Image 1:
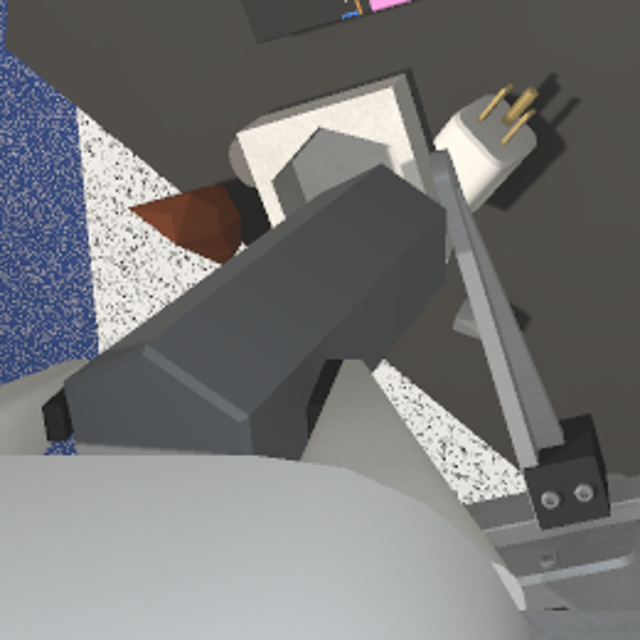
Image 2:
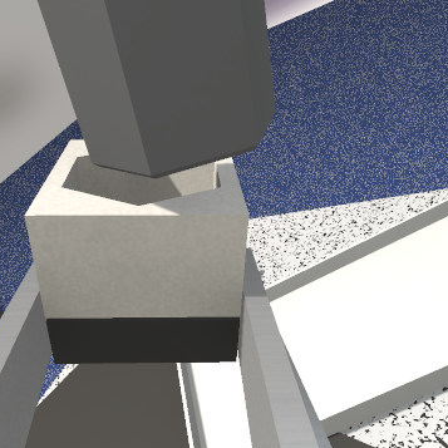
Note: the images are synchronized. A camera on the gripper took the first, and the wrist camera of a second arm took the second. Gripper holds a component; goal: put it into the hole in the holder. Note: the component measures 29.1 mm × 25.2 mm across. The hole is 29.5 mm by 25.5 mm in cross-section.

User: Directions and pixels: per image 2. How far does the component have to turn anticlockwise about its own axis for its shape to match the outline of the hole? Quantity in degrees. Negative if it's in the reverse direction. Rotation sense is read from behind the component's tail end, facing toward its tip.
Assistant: 19
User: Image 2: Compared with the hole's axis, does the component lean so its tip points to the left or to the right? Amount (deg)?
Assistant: right, 12°
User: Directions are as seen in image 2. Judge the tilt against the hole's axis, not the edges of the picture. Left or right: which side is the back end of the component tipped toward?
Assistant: Left
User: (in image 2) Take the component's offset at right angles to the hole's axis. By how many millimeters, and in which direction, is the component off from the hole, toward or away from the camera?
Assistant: 7.6 mm toward the camera
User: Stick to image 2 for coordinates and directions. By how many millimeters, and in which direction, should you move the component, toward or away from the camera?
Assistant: 7.6 mm away from the camera
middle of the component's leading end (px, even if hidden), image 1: [384, 236]
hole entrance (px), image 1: [344, 199]
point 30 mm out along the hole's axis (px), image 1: [310, 245]
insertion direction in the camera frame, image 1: [0.07, -0.42, 0.91]
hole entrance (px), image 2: [144, 171]
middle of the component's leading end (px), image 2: [186, 142]
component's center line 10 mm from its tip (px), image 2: [171, 72]
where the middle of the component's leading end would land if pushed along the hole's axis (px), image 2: [186, 187]
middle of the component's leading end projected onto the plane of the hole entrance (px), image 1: [389, 225]
